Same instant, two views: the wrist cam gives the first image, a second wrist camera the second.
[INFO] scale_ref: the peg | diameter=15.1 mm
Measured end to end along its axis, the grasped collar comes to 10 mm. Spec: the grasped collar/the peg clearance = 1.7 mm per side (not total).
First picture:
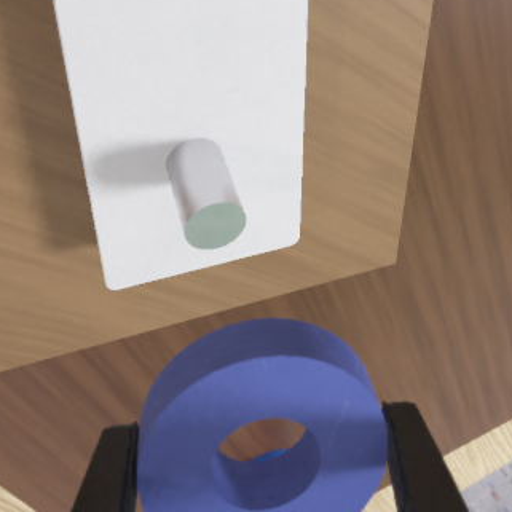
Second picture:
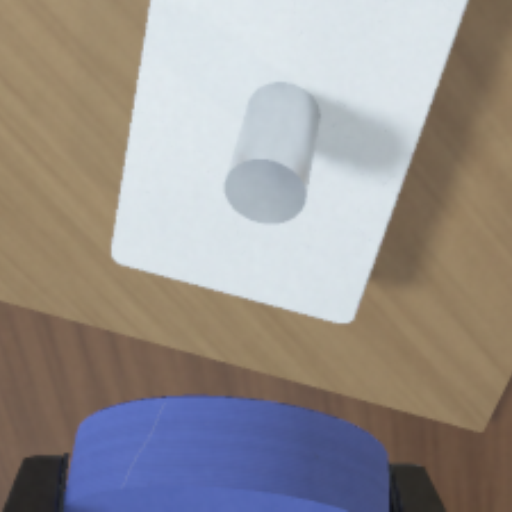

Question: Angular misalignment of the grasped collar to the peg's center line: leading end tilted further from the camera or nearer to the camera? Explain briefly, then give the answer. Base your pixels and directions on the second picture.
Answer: If it were straight, the grasped collar would be seen about 56° from end-on
It's seen about 74° from end-on
Its back end leans 74 - 56 = 18° further from the camera, so its leading end points nearer to the camera
Final answer: nearer
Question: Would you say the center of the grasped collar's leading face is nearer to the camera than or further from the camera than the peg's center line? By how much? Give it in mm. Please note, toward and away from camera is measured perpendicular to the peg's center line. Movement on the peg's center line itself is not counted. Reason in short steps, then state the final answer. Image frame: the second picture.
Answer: The second picture: leading end at (232, 450), peg at (265, 192)
The first picture: leading end at (259, 419), peg at (215, 226)
Let g be the gap along the axis, d the offset away from the second picture's camera, and s the offset to the right in the second picture
s ≈ 3.5 mm
In the second picture it looks 33.8 mm out along the axis: 0.67 g + 0.74 d - 0.01 s = 33.8
In the first picture it looks 34.0 mm out along the axis: 0.74 g - 0.66 d - 0.09 s = 34.0
Solving: g = 48.2 mm, d = 2.1 mm
Final answer: 2.1 mm further
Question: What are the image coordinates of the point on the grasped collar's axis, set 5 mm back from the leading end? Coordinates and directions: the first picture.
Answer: (262, 441)
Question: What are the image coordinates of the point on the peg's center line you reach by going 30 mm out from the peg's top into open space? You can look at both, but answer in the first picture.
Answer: (250, 334)
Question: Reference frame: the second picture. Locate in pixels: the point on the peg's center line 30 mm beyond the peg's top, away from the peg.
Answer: (234, 325)
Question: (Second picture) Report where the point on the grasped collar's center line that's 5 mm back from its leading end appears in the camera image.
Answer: (228, 491)
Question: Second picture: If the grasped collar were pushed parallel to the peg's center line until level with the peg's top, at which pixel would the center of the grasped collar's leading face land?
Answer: (282, 205)
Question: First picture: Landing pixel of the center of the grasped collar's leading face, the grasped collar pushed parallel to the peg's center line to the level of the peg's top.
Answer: (200, 224)
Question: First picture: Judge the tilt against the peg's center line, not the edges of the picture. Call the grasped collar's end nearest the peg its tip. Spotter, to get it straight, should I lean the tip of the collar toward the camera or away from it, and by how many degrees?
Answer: Toward the camera, 18°
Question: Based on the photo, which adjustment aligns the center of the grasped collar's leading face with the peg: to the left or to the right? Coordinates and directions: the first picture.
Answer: right
